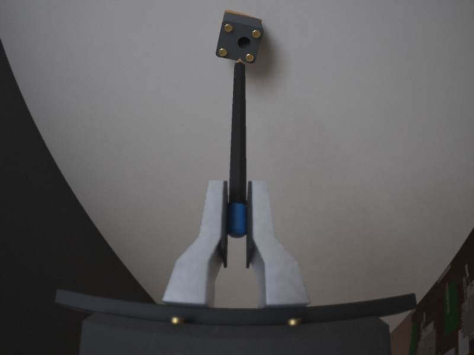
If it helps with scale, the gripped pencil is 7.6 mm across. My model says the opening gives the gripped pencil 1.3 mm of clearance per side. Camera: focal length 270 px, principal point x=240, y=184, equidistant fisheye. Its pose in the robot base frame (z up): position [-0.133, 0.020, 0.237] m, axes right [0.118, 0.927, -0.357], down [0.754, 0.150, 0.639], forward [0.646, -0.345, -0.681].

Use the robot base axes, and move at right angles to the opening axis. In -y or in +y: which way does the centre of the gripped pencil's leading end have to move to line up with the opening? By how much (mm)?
3 mm +y

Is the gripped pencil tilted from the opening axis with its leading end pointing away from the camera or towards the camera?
Towards

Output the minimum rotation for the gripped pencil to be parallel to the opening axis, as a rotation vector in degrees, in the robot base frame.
[-1, -8, 3]

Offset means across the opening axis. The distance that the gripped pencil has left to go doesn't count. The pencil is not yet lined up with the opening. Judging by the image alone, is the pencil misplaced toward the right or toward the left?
Toward the left

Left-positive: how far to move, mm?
-3 mm

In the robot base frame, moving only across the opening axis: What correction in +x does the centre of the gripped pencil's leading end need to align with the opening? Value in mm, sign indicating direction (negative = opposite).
1

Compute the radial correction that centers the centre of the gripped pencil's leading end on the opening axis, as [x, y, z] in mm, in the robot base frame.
[1.0, 3.0, -1.2]

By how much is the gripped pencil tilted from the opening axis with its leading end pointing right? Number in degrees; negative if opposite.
1

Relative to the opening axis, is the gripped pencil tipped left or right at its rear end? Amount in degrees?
1° left

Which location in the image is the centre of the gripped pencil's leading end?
x=239, y=58

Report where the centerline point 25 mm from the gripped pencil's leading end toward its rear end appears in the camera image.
x=239, y=78

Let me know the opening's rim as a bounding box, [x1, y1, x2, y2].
[237, 36, 250, 48]

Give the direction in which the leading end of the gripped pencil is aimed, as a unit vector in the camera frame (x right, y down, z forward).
[0.01, -0.83, 0.55]

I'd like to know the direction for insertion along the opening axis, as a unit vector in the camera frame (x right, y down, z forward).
[0.00, -0.75, 0.67]

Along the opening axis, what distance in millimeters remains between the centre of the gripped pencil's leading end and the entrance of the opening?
Unclear from this far: about 29 to 52 mm. A closer look would settle it.

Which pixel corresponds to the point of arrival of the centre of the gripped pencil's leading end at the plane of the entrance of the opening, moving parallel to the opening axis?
x=239, y=42
